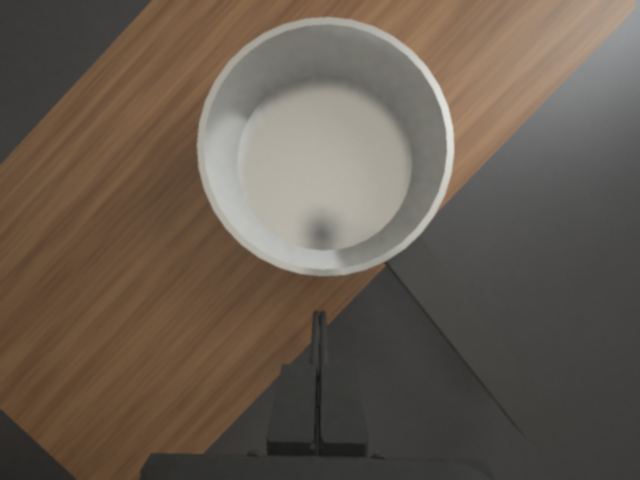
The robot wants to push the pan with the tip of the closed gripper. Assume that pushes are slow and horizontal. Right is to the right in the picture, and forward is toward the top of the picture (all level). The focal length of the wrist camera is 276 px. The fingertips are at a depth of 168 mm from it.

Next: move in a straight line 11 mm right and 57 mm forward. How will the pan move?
It slides along with almost no turn.

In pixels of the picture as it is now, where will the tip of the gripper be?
[337, 233]
